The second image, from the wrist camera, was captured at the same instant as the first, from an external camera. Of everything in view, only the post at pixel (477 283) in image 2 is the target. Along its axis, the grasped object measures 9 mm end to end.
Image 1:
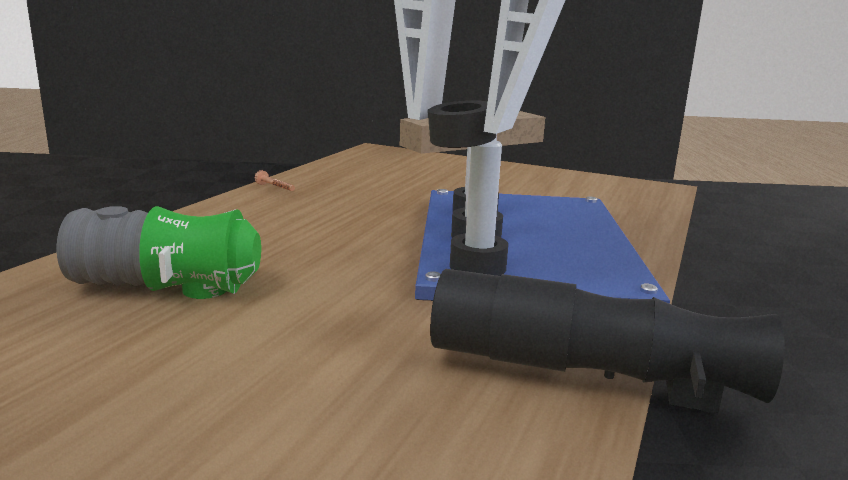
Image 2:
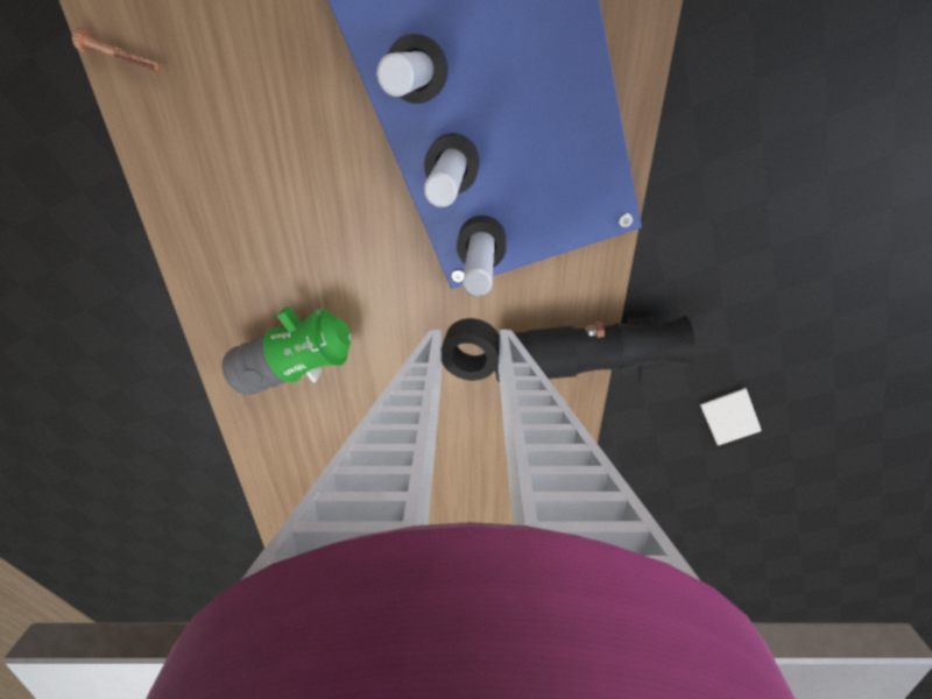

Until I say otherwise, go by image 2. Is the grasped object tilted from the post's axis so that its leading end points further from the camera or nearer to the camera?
Nearer
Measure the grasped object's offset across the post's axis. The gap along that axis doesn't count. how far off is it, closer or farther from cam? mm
farther, 19.6 mm
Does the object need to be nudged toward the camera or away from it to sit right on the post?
Toward it
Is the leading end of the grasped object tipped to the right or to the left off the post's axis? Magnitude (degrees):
Right, 5.1°
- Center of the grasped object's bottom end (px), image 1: [463, 139]
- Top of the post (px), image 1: [486, 141]
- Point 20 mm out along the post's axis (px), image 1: [491, 77]
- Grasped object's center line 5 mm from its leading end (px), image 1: [462, 122]
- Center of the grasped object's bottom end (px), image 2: [473, 341]
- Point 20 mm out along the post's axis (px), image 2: [473, 312]
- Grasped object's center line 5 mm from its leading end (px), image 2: [470, 350]
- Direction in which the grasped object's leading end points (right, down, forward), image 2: [0.16, -0.61, 0.77]
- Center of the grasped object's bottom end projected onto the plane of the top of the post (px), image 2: [473, 335]
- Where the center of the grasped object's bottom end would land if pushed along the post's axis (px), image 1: [462, 152]
